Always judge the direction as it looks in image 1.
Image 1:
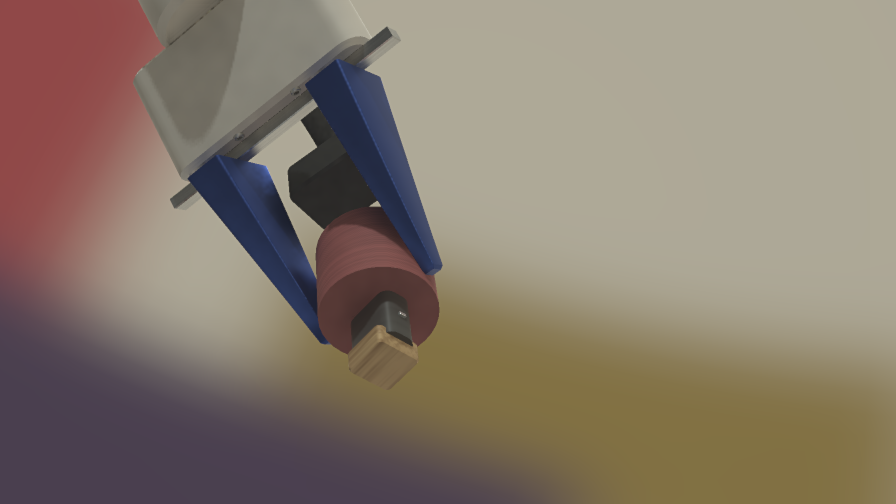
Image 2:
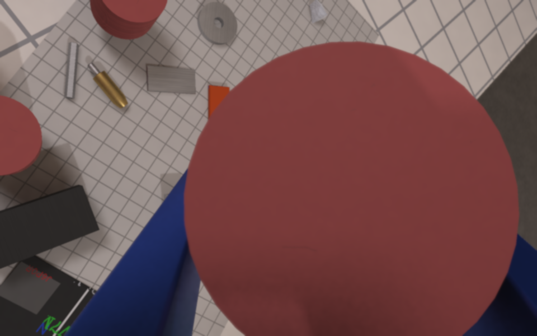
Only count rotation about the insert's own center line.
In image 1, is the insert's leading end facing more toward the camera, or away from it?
Toward

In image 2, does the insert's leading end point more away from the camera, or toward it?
Away

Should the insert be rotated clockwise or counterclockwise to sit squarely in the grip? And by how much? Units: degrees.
Clockwise, 11°
